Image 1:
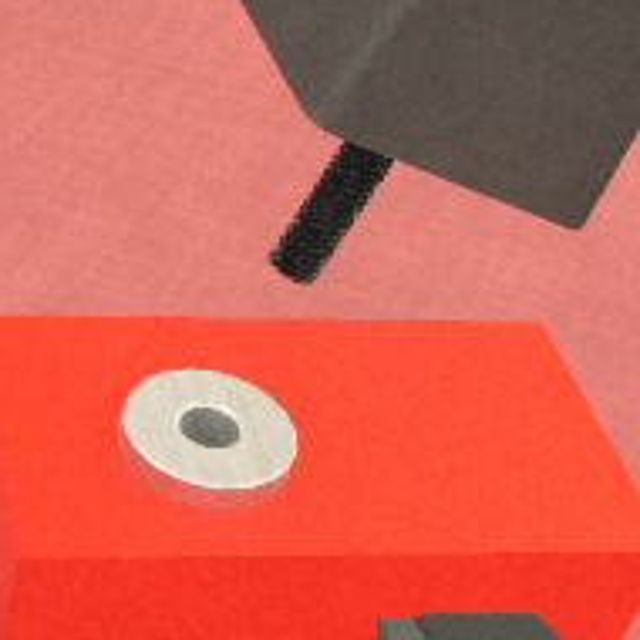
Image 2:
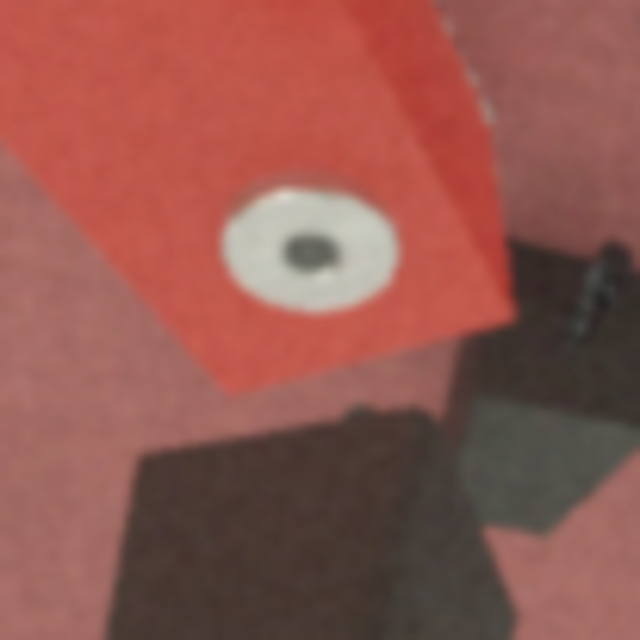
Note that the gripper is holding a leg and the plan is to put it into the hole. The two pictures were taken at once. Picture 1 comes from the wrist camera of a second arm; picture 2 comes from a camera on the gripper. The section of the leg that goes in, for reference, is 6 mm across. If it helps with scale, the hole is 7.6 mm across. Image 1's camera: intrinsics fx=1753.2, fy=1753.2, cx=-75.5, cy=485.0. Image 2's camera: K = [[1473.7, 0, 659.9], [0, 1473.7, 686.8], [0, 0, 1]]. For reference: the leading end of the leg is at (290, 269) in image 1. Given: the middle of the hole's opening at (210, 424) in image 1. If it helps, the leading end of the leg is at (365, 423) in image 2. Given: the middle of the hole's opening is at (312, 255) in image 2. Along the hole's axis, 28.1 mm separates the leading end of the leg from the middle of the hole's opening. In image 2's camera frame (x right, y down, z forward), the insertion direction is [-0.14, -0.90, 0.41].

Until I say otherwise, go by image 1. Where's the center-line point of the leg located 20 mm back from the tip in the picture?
(393, 114)

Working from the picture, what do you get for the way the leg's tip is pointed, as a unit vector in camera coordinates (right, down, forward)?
[-0.41, 0.73, 0.55]

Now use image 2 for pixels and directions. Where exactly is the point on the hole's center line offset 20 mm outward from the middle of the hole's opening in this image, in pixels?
(319, 384)

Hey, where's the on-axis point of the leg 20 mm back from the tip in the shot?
(338, 538)

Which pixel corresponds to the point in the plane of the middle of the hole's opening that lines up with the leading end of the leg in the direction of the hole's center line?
(352, 237)

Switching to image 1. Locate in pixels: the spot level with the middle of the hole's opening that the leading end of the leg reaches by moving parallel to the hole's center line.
(230, 458)

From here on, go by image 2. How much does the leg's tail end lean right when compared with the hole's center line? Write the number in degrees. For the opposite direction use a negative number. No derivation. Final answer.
-11

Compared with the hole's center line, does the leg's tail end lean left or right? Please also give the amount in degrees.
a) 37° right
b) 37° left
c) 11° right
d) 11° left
d

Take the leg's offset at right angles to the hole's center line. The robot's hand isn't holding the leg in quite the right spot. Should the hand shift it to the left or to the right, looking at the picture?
It should shift it to the left.

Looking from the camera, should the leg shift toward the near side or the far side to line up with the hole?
Far side

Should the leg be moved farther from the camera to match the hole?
Yes

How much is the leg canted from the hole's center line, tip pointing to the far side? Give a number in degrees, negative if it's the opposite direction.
16

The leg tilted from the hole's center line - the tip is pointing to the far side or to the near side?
Far side

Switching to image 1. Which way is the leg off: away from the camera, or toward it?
toward

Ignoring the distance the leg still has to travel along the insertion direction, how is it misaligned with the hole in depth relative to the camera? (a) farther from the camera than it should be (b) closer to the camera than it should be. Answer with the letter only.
b

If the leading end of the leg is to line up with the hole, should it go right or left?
Left

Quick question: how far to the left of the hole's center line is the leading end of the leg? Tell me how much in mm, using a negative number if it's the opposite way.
-3.5
